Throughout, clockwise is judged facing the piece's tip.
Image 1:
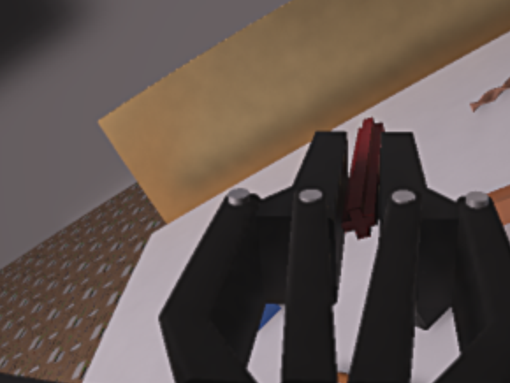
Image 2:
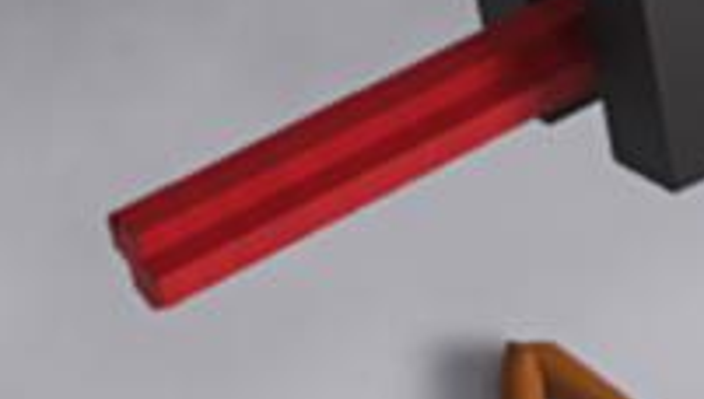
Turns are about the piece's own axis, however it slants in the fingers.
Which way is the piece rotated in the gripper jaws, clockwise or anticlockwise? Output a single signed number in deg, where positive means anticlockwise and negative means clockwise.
-17
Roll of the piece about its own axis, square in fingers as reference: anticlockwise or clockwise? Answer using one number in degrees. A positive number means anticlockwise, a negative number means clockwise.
-17
